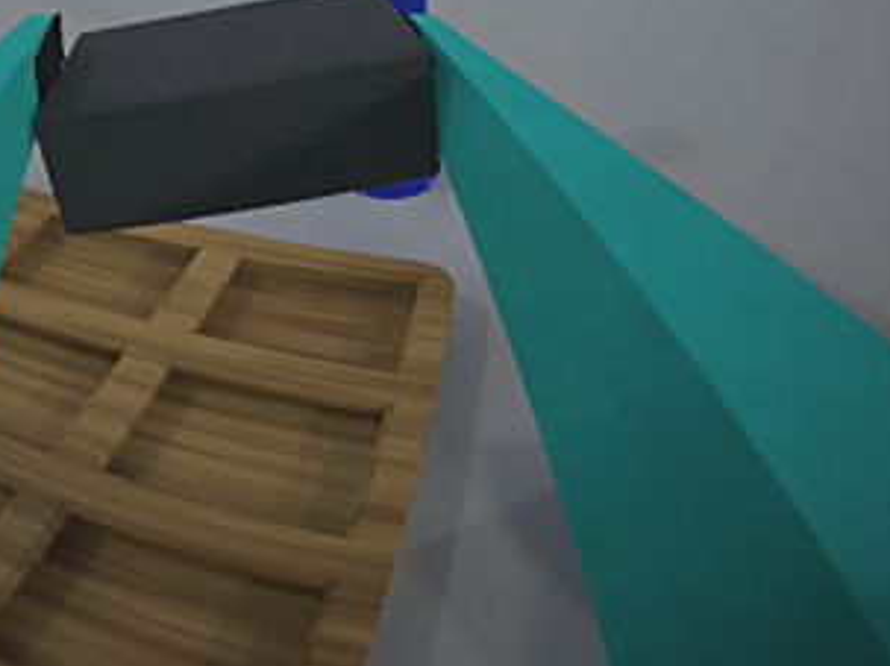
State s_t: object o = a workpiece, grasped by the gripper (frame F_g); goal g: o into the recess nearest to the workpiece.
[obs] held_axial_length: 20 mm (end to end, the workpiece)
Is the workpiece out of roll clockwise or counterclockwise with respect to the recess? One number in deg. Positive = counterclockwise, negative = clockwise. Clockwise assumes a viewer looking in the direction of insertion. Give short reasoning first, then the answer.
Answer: Across its leading end, its midline runs from (92,178) to (405,124)
Matched to the recess, that would run from (110,150) to (408,153)
So it's rolled about 22° counterclockwise
Answer: 22

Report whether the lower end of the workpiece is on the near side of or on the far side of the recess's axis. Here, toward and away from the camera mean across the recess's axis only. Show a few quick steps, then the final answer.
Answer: Leading end at (248,153), recess at (248,438)
Gap along the axis ≈ 83.6 mm
Pushed straight in, it lands at (251,471)
Its miss has a component of 32.5 px to the near side
Scale that way ≈ 3.18 px/mm
Offset = 32.5 / 3.18 = 10.2 mm
Answer: Near side

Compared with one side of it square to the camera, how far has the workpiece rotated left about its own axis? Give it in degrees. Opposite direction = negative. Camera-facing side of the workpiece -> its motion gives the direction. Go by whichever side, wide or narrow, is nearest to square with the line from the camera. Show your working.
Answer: Across its leading end, its midline runs from (92,178) to (405,124)
Square to the camera, that would run from (91,181) to (403,121)
So it's rolled about 3° left
Answer: 3

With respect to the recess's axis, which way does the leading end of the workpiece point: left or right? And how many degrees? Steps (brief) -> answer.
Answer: Leading end at (248,153)
20 mm back along its center line: (226,41)
If it were straight, that would be at (245,39)
The difference has a component of 19.5 px left
At about 6.44 px/mm, that's 19.5 / 6.44 = 3.0 mm
Its upper end leans asin(3.0 / 20) = 9° that way, so its leading end points right
Answer: Right, 9 degrees
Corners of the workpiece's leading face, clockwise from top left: (106,132), (383,84), (433,175), (75,235)
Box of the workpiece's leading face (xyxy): [75, 84, 433, 235]
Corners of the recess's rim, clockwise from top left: (170,358), (387,405), (347,533), (98,464)
